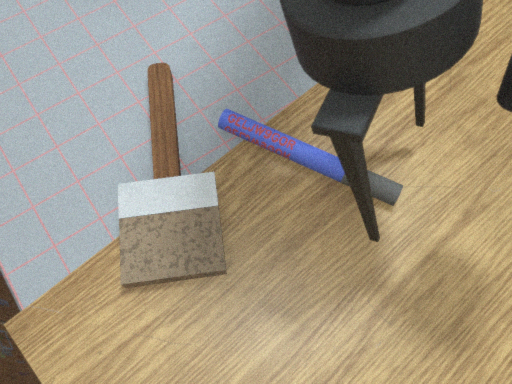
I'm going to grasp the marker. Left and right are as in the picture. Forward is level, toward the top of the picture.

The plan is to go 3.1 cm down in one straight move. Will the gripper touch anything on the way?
Yes
